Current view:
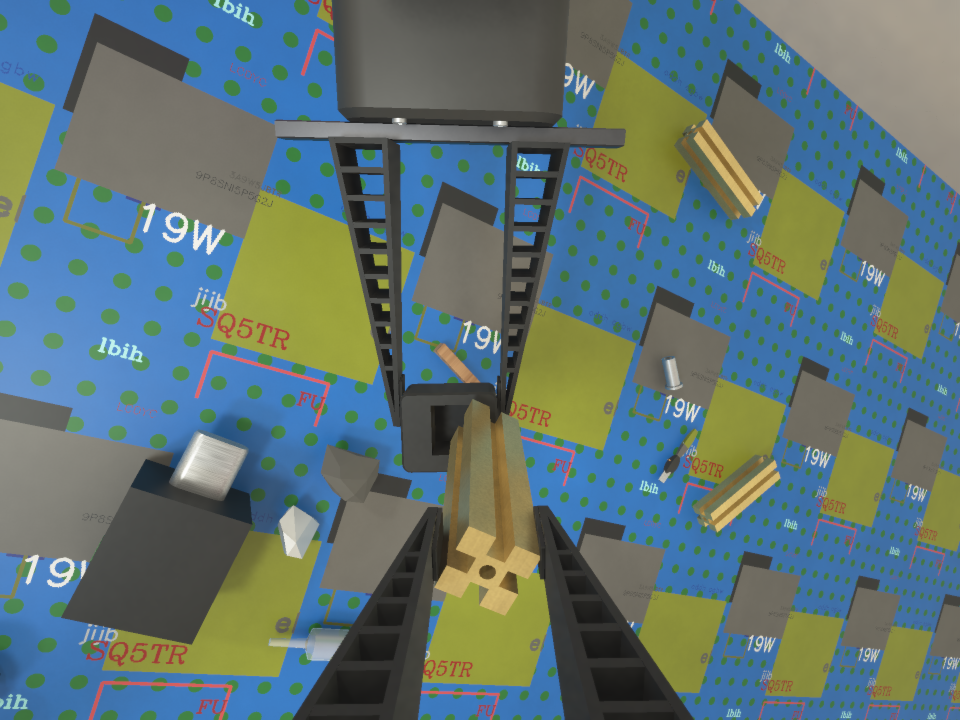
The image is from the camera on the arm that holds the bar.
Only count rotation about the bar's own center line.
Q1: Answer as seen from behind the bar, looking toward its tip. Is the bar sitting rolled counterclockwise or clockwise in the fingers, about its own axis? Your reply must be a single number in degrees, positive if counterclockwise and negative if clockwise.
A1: -27.2
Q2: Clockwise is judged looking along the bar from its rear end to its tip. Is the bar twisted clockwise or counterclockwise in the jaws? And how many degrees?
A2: clockwise, 27.2°
